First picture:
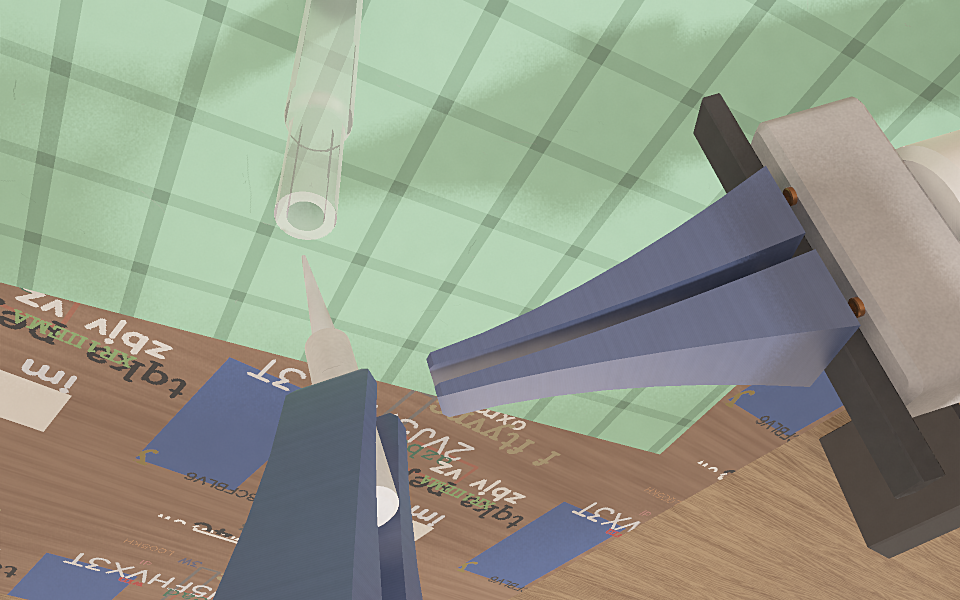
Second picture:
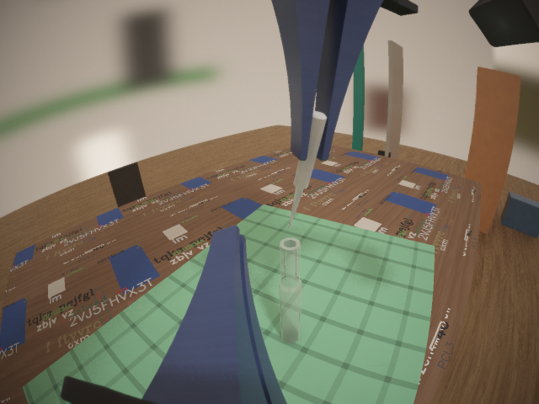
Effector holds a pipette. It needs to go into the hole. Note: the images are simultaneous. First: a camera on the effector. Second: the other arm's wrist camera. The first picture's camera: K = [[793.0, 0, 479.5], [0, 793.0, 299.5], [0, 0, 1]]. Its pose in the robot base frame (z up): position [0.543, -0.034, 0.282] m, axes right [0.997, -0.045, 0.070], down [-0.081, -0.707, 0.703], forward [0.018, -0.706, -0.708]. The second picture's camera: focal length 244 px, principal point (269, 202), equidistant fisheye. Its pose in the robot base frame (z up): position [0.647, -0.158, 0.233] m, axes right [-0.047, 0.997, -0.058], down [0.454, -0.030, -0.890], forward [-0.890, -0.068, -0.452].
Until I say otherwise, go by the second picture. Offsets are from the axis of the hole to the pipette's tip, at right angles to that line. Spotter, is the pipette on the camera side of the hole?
Yes

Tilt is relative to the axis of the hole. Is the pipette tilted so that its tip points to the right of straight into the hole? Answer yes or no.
no

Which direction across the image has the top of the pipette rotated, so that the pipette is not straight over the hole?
Right

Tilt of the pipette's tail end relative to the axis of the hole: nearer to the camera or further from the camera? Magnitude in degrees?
14° nearer

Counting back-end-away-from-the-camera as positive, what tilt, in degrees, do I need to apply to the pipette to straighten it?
14 degrees
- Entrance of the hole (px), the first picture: (305, 216)
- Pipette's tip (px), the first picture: (303, 256)
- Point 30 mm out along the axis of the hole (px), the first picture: (293, 302)
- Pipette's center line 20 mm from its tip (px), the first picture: (315, 300)
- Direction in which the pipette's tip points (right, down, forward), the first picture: [-0.30, -0.51, 0.81]
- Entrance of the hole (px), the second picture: (290, 243)
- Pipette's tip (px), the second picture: (289, 227)
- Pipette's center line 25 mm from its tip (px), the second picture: (296, 200)
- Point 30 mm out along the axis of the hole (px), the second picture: (289, 207)
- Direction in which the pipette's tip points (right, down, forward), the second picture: [-0.13, 0.74, 0.66]
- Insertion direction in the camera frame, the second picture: [0.06, 0.89, 0.45]
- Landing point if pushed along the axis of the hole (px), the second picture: (289, 244)
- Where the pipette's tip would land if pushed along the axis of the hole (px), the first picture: (308, 217)

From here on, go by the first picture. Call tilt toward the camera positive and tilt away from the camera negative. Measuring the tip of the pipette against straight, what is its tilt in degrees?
-15°

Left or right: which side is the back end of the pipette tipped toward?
Right

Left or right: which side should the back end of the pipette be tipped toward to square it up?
Left
